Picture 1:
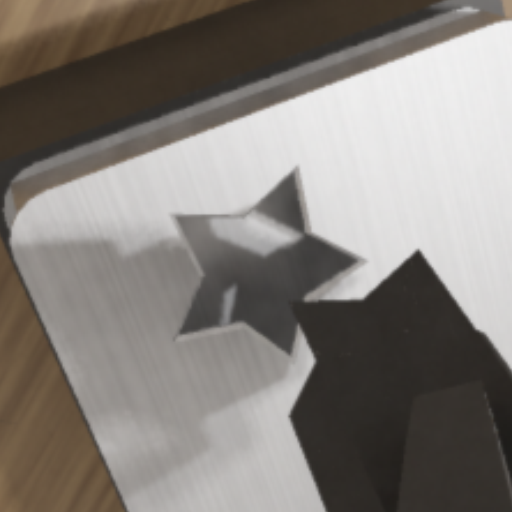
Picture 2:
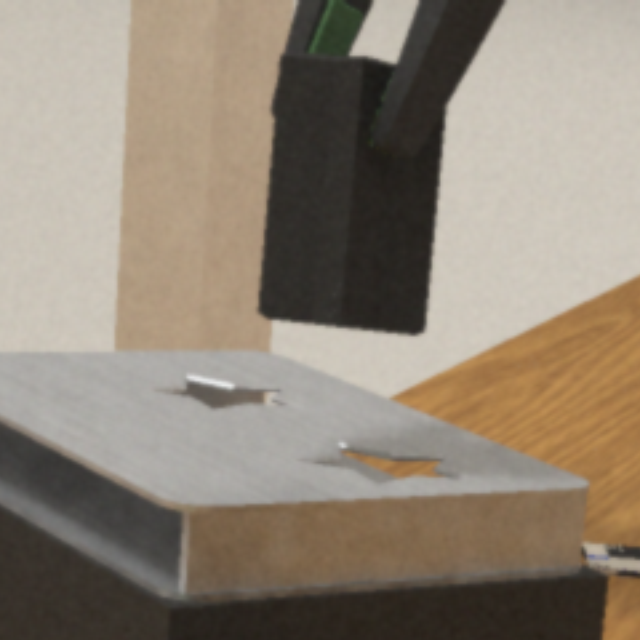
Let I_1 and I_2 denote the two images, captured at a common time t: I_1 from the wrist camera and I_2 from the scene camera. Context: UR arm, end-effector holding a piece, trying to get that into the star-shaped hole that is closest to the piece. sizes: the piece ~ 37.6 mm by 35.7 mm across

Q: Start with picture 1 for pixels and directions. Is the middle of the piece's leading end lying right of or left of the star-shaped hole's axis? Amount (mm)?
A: 12 mm right

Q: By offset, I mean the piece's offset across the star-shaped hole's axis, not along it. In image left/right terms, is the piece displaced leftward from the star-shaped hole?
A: No
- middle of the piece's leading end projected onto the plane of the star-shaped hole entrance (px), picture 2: [332, 458]
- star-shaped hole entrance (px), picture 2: [386, 463]

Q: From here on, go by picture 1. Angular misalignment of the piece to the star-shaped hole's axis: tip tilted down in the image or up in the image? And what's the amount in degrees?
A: 9 degrees up

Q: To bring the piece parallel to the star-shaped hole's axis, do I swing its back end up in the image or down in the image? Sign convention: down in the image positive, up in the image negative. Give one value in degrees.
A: -9

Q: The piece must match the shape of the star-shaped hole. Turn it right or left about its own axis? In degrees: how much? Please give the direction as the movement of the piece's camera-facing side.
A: 3 degrees right
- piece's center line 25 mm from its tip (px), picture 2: [352, 216]
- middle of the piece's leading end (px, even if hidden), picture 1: [376, 344]

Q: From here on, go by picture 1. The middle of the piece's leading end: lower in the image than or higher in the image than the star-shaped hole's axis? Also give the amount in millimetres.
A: 4 mm lower
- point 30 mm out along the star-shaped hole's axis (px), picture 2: [396, 335]
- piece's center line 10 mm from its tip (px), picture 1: [394, 376]
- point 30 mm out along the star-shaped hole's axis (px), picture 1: [310, 331]
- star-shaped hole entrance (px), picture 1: [262, 271]
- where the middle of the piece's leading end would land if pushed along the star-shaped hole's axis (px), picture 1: [321, 282]

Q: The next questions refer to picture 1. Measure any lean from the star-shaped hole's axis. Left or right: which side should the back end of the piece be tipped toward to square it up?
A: Right

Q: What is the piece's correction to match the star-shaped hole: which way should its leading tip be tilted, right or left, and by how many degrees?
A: Left, 3 degrees
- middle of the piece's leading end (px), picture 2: [342, 327]

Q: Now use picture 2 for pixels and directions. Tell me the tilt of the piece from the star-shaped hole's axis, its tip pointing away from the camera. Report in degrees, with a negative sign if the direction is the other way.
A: -9

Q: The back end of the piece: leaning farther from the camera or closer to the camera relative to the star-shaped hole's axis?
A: farther
